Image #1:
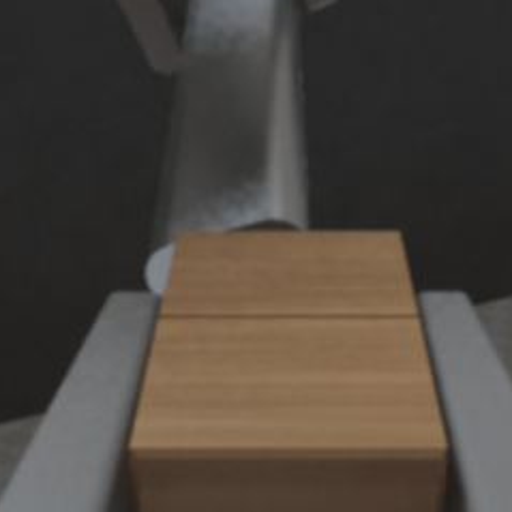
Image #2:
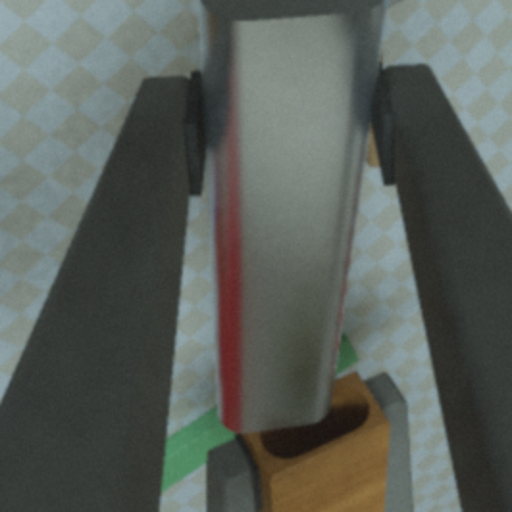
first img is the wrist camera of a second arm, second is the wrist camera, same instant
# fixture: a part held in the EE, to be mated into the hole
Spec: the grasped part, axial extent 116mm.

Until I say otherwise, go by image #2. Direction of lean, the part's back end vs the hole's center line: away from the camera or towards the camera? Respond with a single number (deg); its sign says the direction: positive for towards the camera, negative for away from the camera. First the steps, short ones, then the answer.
If it were straight, the part would be seen about 33° from end-on
It's seen about 25° from end-on
Its back end leans 33 - 25 = 8° towards the camera, so its tip points away from the camera
Answer: 8
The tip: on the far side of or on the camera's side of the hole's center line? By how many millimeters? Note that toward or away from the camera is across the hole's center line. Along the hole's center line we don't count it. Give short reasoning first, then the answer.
Image #2: tip at (274, 404), hole at (315, 421)
Image #1: tip at (227, 263), hole at (288, 283)
Let g be the gap along the axis, d the offset away from image #2's camera, and s the offset to the right in image #2
s ≈ -8.2 mm
In image #2 it looks 3.5 mm out along the axis: 0.53 g + 0.85 d + 0.03 s = 3.5
In image #1 it looks 2.7 mm out along the axis: 0.41 g - 0.83 d + 0.37 s = 2.7
Solving: g = 10.1 mm, d = -1.9 mm
Answer: camera's side, 1.9 mm
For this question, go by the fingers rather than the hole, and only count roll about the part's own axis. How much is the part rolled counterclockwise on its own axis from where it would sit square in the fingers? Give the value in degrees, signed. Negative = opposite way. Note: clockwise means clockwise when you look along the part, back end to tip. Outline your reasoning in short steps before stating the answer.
Across its tip, its midline runs from (218, 412) to (330, 396)
Square in the fingers, that would run from (217, 406) to (330, 402)
So it's rolled about 6° counterclockwise
Answer: 6
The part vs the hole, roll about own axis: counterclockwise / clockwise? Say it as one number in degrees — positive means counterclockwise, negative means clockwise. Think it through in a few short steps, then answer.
Across its tip, its midline runs from (218, 412) to (330, 396)
Matched to the hole, that would run from (222, 427) to (325, 381)
So it's rolled about 17° clockwise
Answer: -17
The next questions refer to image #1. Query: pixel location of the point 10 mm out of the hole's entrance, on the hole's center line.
(288, 253)
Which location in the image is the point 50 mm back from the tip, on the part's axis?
(236, 107)
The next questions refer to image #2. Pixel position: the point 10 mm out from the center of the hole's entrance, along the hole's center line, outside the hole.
(314, 394)
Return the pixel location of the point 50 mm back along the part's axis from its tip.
(281, 274)
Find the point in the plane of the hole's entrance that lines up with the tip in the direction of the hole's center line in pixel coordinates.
(276, 431)
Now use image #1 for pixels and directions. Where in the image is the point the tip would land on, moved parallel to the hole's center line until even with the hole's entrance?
(224, 295)
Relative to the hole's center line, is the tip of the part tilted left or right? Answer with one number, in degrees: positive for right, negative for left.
1
